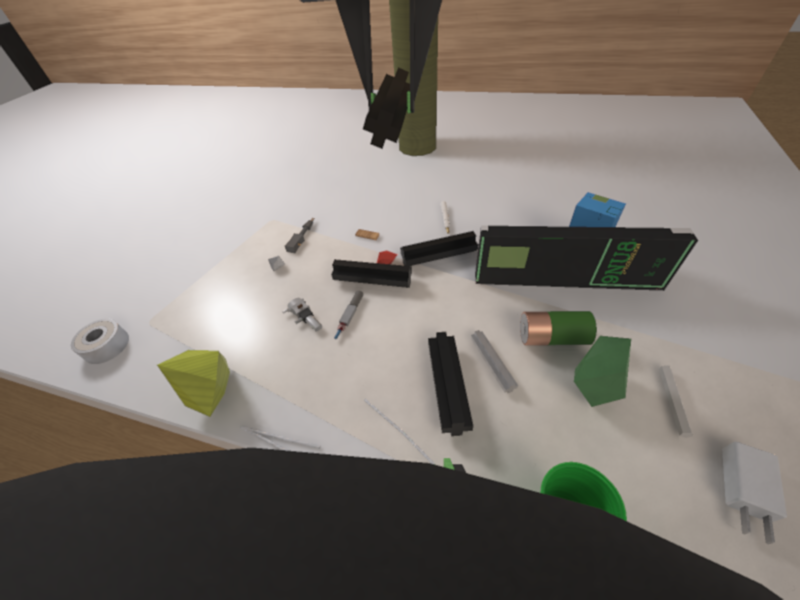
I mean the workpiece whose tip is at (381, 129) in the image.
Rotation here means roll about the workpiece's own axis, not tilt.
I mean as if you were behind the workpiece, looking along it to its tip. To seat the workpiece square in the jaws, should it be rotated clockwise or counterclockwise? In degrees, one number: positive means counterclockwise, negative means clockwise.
-23
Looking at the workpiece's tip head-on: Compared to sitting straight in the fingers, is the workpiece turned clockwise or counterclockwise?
Clockwise
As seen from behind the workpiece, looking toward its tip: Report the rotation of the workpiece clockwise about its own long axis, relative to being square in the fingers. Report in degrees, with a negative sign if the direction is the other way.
-23
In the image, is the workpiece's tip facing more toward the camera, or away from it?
Toward
